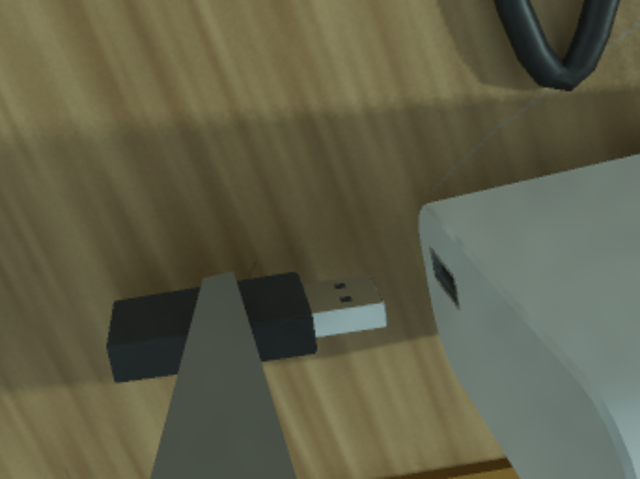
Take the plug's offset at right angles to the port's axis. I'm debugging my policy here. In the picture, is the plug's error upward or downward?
Downward

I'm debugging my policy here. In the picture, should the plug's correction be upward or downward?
Upward

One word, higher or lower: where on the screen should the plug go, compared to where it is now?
higher

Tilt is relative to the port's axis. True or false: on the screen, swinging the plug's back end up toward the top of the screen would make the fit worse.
True

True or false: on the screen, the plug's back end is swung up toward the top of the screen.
True

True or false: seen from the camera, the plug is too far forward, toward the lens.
False

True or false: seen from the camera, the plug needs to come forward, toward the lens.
True
